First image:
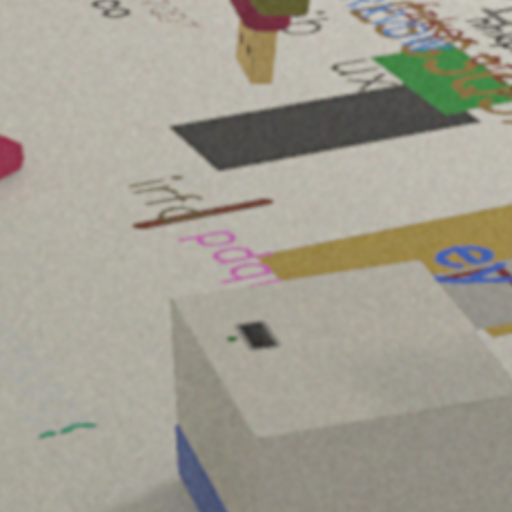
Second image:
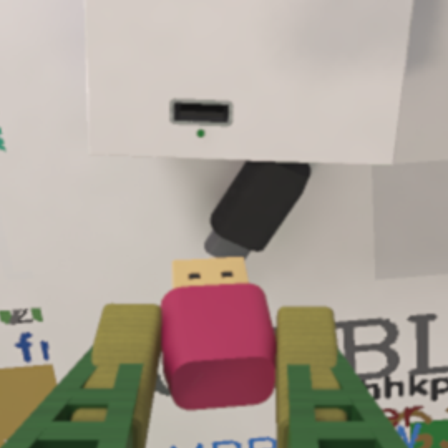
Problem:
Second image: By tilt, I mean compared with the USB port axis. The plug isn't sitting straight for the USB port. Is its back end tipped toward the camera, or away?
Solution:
Toward
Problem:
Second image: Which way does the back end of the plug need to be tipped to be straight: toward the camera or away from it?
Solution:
The back end needs to be tipped away from the camera.
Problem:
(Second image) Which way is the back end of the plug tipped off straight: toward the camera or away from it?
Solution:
The back end is tipped toward the camera.
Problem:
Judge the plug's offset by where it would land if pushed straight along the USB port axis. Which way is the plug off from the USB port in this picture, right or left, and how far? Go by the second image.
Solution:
Right, 5 mm
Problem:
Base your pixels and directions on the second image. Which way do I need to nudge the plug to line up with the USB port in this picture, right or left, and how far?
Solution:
Left, 5 mm
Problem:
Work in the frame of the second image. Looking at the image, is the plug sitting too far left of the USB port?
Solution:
No
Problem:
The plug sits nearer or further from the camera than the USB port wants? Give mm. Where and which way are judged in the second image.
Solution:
Nearer, 1 mm.
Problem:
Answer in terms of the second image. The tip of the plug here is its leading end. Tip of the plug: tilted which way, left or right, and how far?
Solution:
7° to the left
